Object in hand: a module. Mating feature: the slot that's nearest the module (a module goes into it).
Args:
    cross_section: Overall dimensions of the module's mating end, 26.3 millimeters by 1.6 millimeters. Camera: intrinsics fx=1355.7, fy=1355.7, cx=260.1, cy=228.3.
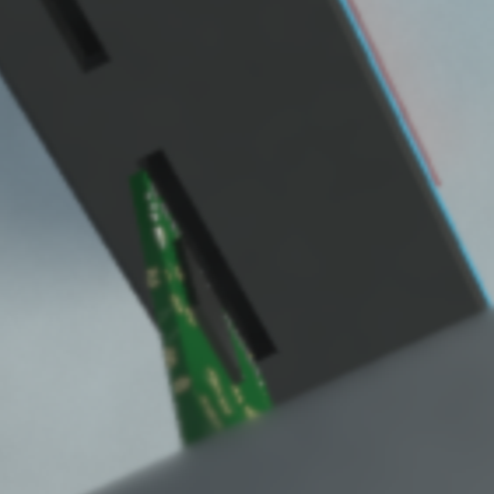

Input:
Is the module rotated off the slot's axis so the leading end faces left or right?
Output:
left

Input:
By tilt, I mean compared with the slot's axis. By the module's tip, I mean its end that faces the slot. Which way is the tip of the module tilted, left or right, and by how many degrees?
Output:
Left, 5 degrees

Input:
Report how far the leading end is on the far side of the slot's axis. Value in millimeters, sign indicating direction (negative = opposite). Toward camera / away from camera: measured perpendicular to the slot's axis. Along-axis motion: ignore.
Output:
-3.8

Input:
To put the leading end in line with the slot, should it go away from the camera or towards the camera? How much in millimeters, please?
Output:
away, 3.8 mm

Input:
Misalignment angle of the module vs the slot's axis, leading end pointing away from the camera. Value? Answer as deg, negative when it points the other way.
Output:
1

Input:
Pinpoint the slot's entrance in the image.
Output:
(209, 260)

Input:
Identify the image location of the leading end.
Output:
(197, 280)

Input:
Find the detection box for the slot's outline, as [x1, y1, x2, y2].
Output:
[134, 147, 279, 364]

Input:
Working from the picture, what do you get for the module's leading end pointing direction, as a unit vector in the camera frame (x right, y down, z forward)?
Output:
[-0.16, -0.38, 0.91]

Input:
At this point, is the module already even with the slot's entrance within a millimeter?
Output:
no

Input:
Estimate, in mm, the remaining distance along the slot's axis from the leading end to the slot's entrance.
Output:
12.5 mm

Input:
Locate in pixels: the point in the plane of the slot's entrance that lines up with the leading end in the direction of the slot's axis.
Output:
(194, 229)

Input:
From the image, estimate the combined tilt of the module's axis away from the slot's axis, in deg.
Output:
5°
